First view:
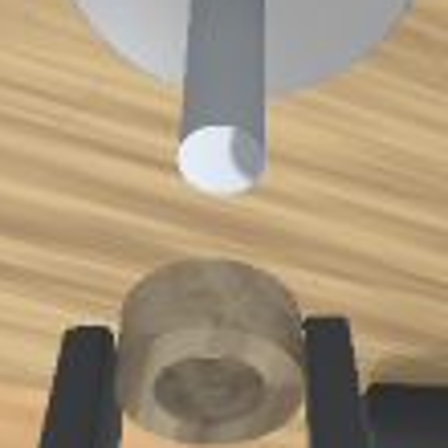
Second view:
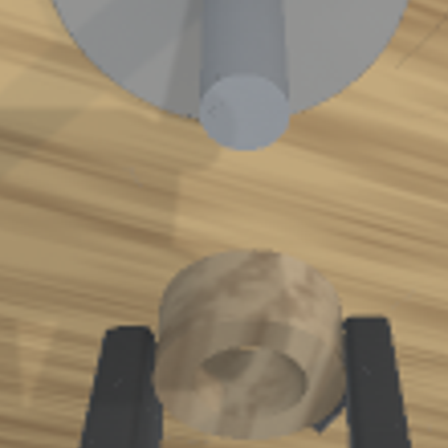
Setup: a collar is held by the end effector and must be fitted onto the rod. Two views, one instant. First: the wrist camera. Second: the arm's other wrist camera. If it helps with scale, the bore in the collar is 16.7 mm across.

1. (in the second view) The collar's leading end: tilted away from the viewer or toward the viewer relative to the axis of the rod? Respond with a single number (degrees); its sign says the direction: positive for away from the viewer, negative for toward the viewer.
-0.9
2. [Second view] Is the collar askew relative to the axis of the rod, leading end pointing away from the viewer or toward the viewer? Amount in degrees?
0.9° toward
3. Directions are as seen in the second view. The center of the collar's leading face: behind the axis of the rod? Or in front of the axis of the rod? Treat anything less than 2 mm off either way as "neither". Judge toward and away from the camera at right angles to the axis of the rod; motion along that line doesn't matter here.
Behind
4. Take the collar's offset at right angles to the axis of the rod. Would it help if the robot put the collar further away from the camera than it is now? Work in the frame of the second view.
No
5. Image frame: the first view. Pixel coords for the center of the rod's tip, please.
(221, 160)
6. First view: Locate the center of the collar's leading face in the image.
(211, 321)
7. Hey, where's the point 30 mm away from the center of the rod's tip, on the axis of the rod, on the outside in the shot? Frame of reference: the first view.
(217, 276)
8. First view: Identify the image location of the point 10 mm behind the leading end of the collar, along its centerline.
(210, 371)
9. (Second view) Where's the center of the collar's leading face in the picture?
(251, 313)
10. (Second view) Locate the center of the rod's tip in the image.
(244, 114)
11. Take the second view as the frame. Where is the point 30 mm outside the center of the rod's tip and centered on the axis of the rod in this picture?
(246, 226)
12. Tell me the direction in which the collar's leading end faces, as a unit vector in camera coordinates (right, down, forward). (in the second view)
[-0.04, -0.77, 0.64]
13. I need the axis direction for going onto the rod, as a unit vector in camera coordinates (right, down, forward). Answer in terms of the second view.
[-0.06, -0.76, 0.65]
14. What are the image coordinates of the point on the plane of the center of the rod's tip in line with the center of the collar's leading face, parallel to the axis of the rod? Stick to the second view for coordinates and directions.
(248, 137)
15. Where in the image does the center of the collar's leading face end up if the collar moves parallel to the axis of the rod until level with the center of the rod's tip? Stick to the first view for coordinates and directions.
(218, 138)
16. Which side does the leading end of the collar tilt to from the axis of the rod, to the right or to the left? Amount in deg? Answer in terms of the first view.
1.2° left
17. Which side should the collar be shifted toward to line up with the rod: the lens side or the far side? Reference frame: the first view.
the far side
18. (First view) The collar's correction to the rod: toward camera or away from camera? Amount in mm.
Away from camera, 5.0 mm.
